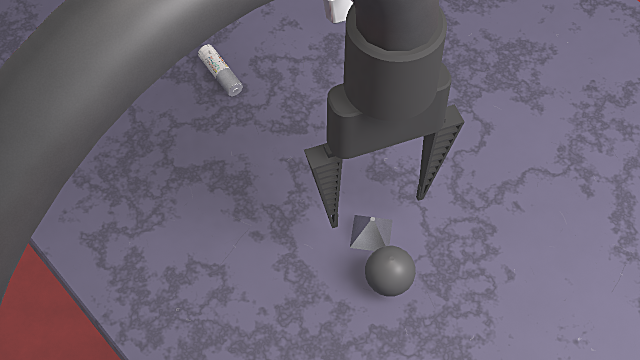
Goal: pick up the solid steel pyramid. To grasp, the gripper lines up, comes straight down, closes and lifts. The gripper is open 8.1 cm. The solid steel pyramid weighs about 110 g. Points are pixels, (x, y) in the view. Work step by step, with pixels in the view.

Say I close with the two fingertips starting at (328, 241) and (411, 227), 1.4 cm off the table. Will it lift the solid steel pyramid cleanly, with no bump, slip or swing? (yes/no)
Way in: clear.
The fingers overlap it by 0.9 cm from their tips.
They meet a corner or a slope.
That's too steep for friction to hold.
Answer: no
